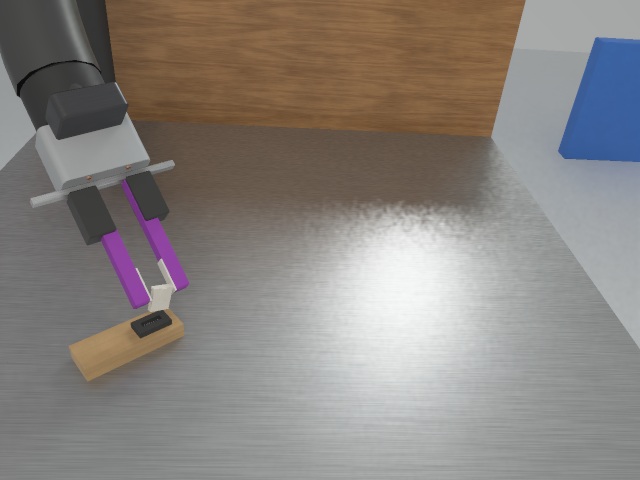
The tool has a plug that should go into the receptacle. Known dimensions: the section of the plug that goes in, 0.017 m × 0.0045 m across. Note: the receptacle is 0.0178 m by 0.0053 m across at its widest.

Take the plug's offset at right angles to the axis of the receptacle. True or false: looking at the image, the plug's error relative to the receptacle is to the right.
True

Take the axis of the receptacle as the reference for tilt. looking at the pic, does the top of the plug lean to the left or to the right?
right

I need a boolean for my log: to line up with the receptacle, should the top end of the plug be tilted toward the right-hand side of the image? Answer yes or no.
no

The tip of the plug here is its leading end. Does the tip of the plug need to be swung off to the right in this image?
Yes.

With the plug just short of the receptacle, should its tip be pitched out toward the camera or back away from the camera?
Back away from the camera

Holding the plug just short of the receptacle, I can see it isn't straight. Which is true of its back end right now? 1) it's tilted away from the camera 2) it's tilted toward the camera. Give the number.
1
